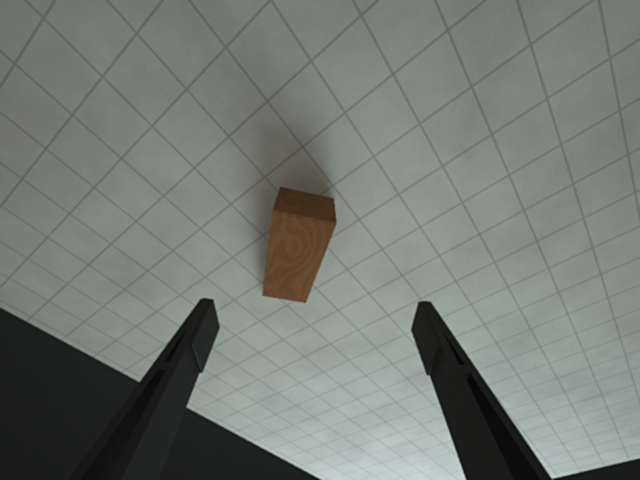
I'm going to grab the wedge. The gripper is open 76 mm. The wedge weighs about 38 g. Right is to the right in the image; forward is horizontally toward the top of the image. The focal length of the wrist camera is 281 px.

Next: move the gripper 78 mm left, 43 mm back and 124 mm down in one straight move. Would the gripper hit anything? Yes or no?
Yes

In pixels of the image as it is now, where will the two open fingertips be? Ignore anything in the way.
(179, 240) and (270, 241)

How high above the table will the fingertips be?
-30 mm
